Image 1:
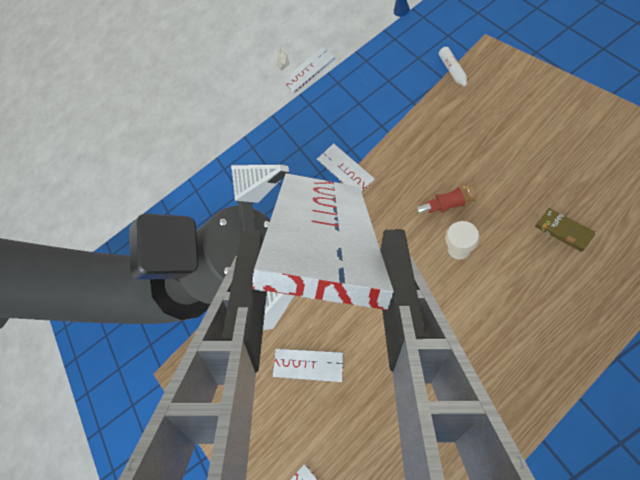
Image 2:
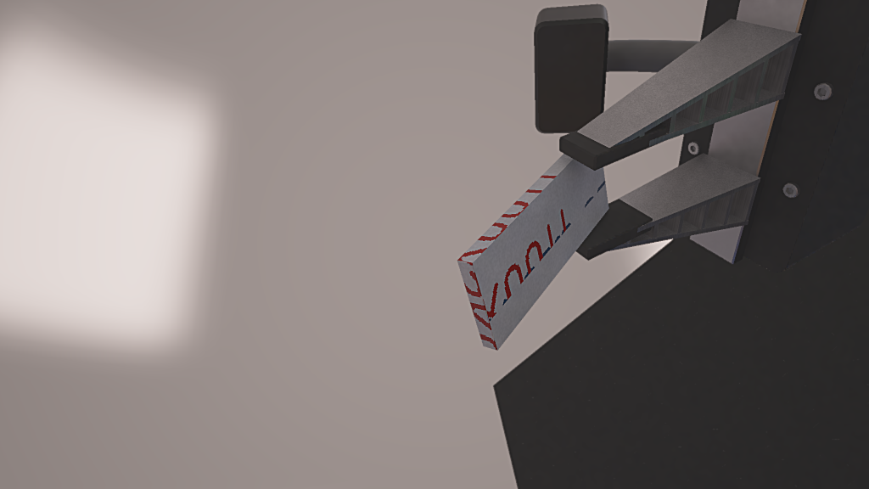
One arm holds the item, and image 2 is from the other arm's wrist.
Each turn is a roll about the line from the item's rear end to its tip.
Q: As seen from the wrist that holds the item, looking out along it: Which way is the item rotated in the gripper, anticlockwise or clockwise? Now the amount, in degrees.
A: clockwise, 11°
